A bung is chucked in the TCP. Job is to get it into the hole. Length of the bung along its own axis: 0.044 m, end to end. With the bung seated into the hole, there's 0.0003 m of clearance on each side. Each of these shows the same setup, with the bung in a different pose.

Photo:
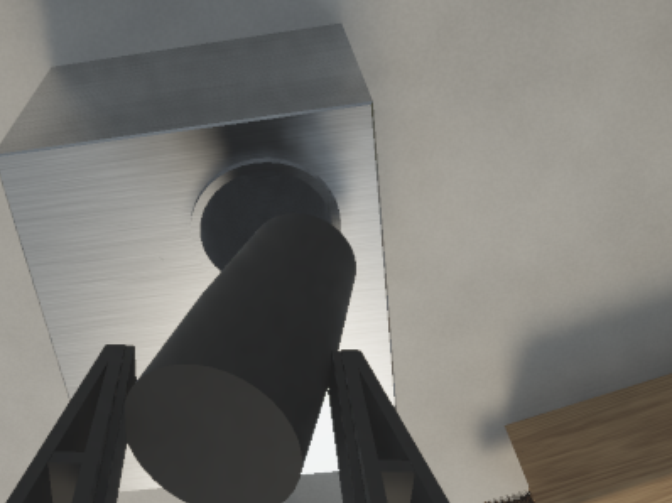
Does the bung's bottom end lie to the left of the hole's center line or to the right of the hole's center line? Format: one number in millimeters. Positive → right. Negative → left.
5.4
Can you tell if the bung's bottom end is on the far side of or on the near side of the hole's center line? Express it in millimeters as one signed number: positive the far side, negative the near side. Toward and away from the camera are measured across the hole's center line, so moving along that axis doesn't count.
3.5
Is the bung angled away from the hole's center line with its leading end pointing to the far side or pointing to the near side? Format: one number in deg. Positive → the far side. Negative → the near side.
2
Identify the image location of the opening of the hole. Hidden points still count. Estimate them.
(265, 231)
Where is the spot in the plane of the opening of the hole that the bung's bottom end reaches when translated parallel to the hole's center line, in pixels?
(299, 246)

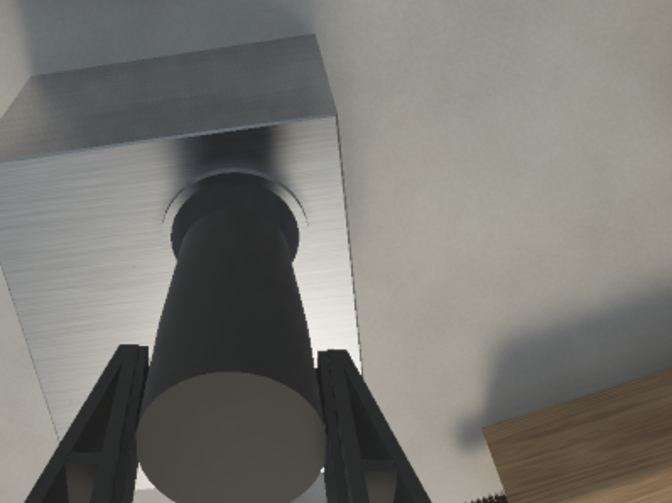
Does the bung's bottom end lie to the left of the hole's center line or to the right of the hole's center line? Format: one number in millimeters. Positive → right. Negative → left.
0.0
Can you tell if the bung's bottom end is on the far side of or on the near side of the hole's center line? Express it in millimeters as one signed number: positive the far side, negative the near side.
0.0
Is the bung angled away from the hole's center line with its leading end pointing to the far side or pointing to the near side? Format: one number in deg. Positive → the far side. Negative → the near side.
0
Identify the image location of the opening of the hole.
(234, 239)
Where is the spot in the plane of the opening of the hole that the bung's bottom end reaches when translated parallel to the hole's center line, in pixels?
(234, 239)

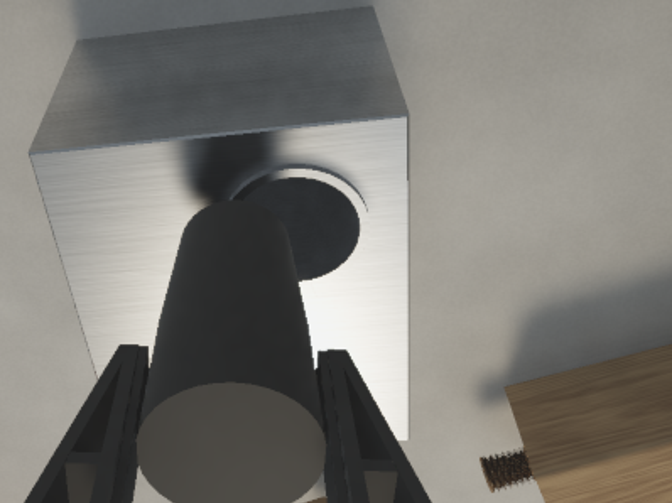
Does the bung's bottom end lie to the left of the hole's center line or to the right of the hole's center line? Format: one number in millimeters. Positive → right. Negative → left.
-10.0
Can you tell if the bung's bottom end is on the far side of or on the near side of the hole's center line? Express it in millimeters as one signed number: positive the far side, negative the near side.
-1.8
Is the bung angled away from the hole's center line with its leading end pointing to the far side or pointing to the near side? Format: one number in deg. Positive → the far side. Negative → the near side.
3
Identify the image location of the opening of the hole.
(295, 231)
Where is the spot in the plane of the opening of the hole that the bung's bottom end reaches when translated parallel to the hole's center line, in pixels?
(235, 224)

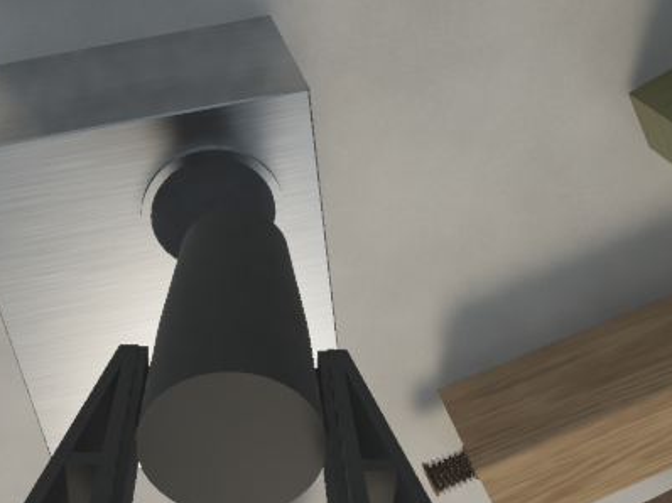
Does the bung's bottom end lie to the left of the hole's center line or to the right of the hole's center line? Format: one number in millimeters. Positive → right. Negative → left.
2.2
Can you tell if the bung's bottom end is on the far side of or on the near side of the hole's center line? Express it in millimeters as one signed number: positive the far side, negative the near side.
2.2
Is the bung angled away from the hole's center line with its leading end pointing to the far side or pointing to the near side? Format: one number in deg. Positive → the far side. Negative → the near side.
1
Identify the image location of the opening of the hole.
(213, 215)
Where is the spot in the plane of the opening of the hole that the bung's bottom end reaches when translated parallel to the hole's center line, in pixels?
(228, 223)

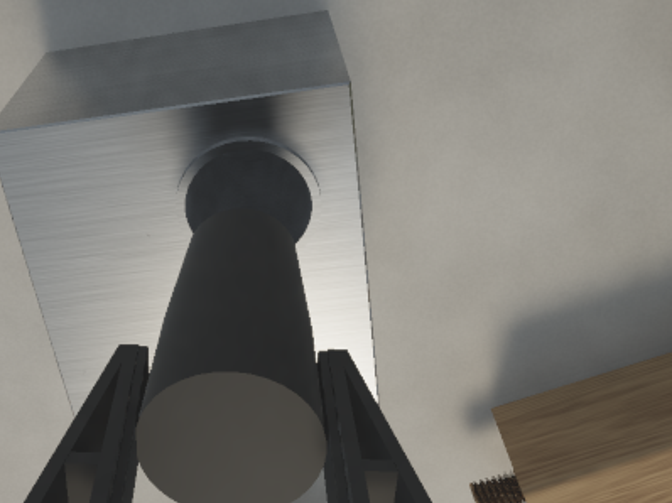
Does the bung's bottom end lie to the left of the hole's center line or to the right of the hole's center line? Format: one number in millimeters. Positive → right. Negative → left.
-0.9
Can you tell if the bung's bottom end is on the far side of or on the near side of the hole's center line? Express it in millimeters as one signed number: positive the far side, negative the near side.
3.9
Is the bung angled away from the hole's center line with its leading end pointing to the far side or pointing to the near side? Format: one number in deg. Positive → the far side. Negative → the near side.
0
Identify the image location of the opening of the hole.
(248, 207)
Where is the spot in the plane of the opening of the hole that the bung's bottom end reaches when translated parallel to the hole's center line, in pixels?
(242, 228)

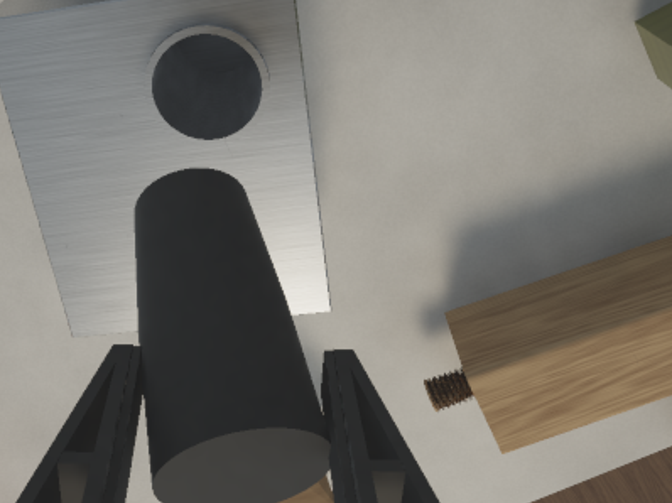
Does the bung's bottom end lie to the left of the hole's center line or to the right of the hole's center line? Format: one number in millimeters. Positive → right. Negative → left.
1.2
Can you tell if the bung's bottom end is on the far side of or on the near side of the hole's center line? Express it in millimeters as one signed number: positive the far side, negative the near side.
5.0
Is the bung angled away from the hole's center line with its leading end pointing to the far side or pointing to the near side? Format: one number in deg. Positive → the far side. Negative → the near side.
-18
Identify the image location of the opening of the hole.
(206, 88)
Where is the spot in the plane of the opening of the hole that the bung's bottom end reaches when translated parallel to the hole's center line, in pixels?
(208, 113)

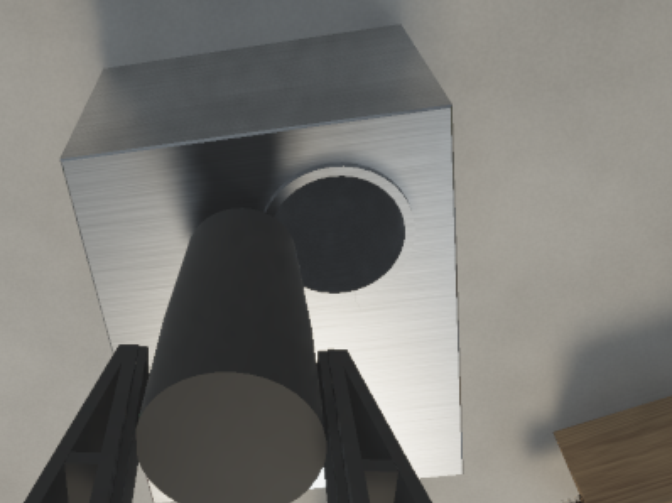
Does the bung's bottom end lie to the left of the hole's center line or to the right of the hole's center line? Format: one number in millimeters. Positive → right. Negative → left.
-15.6
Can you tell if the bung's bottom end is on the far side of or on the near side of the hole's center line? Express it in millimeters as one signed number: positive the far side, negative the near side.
1.3
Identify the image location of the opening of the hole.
(337, 236)
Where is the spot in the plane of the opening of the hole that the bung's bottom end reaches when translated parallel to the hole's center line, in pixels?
(241, 253)

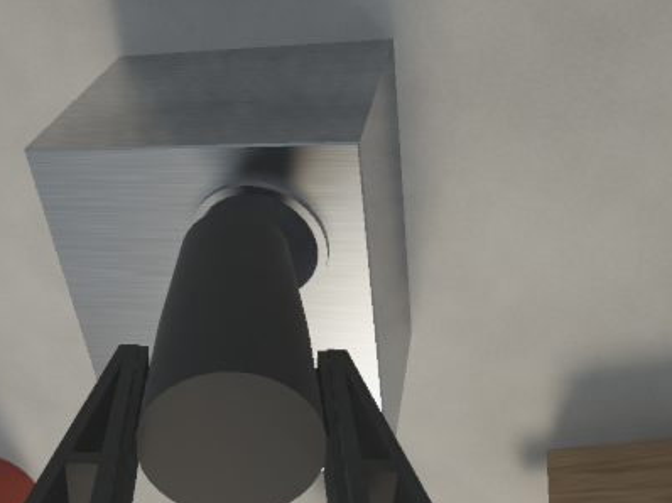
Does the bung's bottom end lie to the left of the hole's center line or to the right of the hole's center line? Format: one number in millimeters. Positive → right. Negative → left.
-2.8
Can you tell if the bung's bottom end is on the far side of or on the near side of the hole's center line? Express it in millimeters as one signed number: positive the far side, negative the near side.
-3.9
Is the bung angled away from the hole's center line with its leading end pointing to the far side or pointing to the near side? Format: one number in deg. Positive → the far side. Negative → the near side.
10
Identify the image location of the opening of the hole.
(256, 247)
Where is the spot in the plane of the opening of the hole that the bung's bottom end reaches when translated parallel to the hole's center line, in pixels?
(249, 224)
